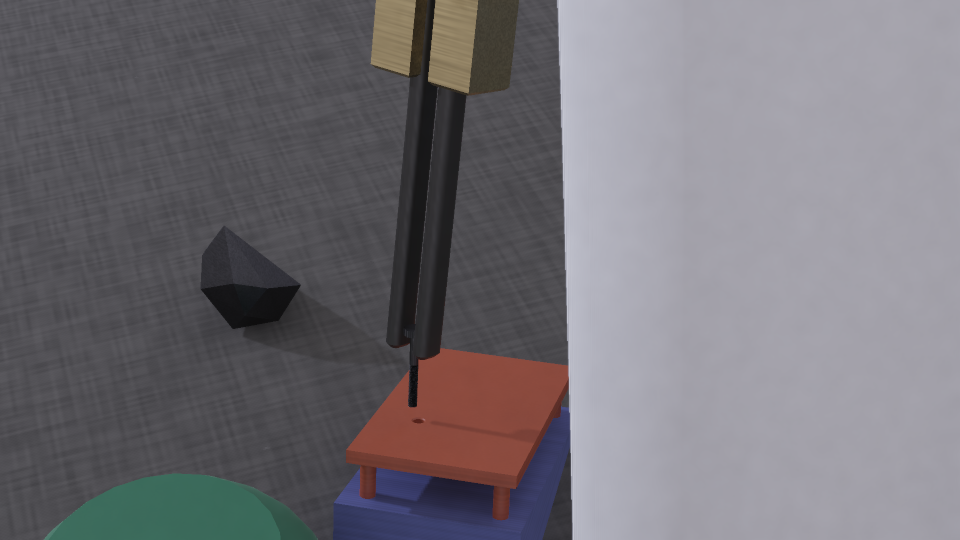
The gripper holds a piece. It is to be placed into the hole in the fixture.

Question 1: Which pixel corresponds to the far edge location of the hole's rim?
(418, 417)
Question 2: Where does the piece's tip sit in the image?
(412, 405)
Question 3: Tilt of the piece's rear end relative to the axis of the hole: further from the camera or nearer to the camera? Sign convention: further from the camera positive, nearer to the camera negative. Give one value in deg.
0
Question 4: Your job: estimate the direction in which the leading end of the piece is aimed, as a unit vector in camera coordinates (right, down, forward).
[-0.05, 0.95, 0.32]
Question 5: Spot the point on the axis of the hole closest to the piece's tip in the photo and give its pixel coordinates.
(419, 407)
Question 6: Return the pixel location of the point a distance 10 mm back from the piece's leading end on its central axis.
(413, 377)
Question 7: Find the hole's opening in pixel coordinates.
(418, 420)
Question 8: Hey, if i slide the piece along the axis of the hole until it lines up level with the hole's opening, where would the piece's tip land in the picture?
(412, 418)
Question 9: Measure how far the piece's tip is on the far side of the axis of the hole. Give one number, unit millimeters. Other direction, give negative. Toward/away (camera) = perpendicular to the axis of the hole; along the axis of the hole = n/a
1
